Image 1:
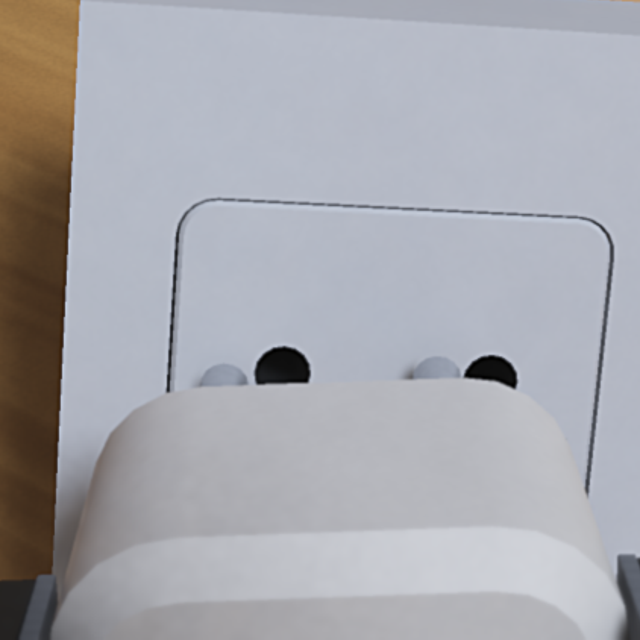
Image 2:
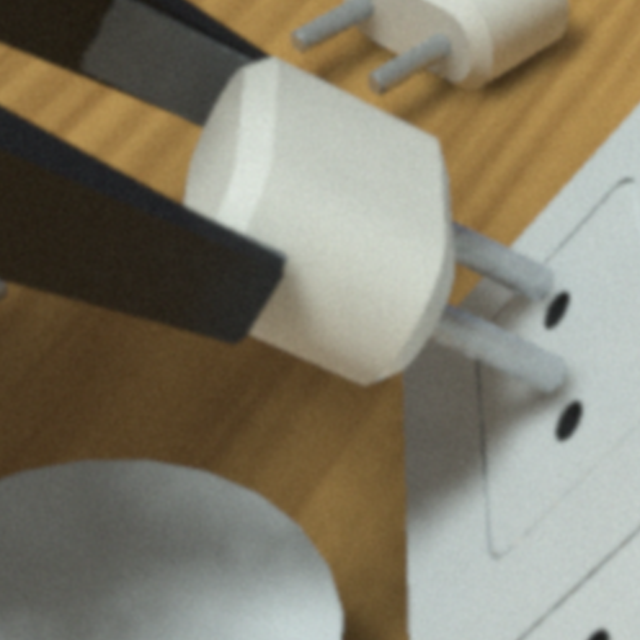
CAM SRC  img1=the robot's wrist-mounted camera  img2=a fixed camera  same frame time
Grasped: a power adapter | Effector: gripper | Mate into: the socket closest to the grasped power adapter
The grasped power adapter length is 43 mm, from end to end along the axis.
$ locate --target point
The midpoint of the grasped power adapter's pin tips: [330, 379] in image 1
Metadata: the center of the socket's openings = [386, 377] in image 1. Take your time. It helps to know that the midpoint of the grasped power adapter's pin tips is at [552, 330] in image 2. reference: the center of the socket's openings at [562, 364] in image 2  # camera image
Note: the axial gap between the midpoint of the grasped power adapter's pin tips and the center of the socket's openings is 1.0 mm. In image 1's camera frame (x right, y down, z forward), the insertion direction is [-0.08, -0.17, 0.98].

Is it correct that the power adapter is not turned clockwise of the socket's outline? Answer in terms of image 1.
Yes

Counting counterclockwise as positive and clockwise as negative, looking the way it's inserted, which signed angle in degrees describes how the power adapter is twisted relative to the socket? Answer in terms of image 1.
6°

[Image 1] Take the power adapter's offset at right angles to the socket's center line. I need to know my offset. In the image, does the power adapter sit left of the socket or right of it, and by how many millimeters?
Left of it, 5 mm

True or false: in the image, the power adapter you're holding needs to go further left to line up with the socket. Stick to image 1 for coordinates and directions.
False

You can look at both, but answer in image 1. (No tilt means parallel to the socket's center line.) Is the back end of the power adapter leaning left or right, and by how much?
Left, 5°

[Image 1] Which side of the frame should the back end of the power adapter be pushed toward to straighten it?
Right

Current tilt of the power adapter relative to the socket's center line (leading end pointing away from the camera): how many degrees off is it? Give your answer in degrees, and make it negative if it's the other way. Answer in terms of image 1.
-4

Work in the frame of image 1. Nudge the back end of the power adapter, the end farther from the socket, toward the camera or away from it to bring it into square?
Toward the camera

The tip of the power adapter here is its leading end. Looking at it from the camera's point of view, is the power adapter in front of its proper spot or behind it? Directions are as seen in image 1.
front

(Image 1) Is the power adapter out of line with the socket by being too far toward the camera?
Yes
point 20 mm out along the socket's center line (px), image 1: [418, 473]
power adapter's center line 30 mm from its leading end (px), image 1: [337, 572]
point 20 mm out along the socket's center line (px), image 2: [418, 288]
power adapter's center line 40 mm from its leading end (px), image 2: [239, 180]
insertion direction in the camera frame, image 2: [0.80, 0.39, 0.46]
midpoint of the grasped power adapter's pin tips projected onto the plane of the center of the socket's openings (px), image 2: [559, 334]
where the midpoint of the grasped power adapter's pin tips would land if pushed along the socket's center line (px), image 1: [329, 375]

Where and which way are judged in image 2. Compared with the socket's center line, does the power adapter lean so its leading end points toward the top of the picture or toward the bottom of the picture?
up
